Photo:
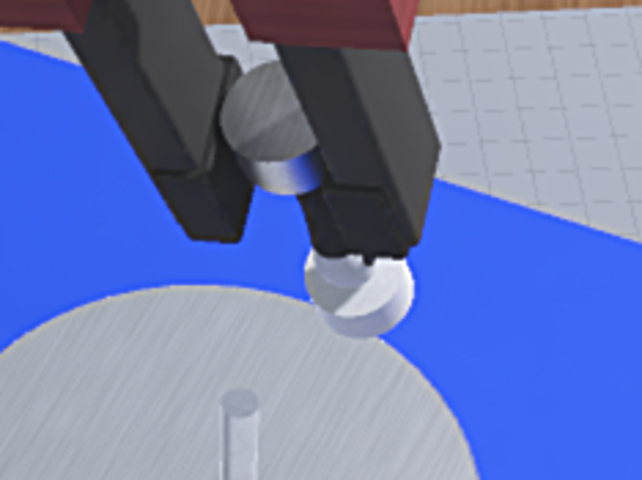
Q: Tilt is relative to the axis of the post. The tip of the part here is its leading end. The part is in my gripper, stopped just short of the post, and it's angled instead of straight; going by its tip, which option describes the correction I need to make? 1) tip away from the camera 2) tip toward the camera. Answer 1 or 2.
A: 2

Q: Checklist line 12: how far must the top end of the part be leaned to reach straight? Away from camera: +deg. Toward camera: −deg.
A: 16.3°

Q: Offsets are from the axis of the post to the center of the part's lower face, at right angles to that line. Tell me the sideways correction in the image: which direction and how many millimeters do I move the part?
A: Left, 18.9 mm

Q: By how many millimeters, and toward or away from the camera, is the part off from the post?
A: 11.2 mm away from the camera.

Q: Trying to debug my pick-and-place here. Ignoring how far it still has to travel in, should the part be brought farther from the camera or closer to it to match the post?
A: Closer

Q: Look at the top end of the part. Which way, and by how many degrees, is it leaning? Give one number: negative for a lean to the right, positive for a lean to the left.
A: +14.0°
